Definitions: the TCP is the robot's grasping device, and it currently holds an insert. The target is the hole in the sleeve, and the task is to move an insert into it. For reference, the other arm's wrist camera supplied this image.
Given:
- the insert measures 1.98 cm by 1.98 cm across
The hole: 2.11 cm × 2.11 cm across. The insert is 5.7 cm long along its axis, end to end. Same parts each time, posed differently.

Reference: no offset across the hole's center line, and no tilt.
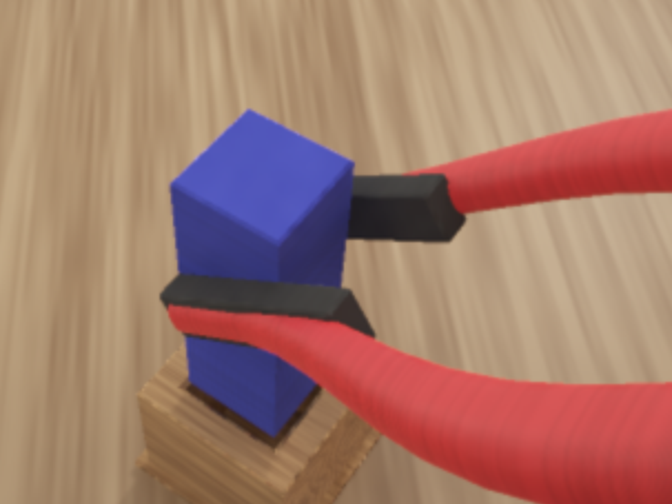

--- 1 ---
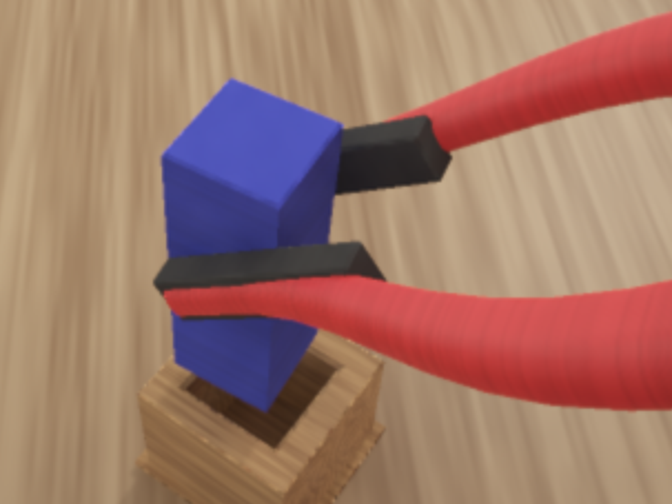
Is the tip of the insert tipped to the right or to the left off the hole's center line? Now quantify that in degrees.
Left, 1.5°
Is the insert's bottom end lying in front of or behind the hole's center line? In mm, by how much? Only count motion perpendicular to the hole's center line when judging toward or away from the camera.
Behind, 3 mm
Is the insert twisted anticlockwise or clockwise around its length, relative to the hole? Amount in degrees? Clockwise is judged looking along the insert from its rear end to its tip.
Anticlockwise, 5.9°
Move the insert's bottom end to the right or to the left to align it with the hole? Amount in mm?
Right, 3 mm
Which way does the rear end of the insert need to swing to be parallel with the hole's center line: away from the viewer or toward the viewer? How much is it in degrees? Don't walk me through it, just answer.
Toward, 0.5°
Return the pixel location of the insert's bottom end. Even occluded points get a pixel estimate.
(246,349)
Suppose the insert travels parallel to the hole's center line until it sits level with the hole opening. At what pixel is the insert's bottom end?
(247,365)
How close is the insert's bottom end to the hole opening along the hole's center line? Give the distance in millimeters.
6 mm

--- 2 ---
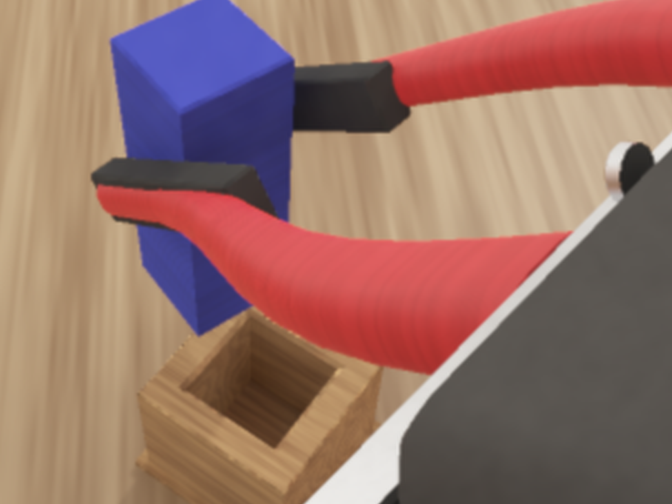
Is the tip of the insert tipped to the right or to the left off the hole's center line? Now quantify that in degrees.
0.0°
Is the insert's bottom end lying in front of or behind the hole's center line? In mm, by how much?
Behind, 13 mm
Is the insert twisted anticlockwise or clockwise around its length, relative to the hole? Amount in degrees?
Clockwise, 18.8°
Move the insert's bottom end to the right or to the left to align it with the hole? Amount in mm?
Right, 9 mm
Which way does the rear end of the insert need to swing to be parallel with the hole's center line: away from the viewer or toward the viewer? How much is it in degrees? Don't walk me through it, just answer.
Away, 0.1°
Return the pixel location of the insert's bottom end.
(214,277)
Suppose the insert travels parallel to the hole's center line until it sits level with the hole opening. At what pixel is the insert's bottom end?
(216,321)
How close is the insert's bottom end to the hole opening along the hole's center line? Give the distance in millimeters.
15 mm

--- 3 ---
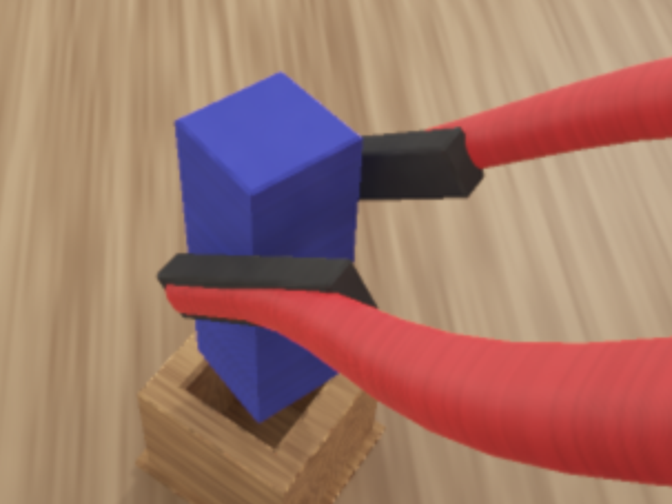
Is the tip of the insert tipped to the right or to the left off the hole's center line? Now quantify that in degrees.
Right, 1.2°
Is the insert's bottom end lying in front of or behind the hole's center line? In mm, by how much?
In front, 1 mm
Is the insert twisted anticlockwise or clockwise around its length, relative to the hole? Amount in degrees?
Clockwise, 18.6°
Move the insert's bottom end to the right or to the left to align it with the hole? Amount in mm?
Left, 2 mm
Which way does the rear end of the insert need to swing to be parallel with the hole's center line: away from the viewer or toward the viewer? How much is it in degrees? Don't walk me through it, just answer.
Toward, 4.3°
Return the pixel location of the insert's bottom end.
(271,360)
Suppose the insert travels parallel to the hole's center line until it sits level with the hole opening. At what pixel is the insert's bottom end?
(270,382)
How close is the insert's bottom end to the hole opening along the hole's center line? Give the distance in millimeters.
8 mm

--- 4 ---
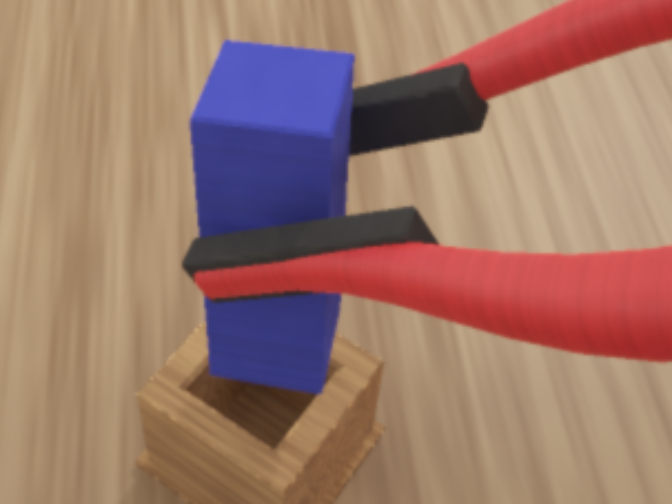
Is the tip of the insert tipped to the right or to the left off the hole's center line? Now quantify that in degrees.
Right, 1.2°
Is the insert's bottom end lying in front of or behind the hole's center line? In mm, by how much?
In front, 2 mm
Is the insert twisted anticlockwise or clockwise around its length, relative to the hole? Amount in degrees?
Anticlockwise, 23.5°
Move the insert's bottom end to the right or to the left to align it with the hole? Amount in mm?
Left, 3 mm
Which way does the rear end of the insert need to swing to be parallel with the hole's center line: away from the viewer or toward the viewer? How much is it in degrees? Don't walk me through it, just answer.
Toward, 6.7°
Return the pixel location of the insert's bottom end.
(277,342)
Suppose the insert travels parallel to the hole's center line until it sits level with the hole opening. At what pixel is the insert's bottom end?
(275,386)
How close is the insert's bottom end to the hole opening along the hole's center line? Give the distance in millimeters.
15 mm
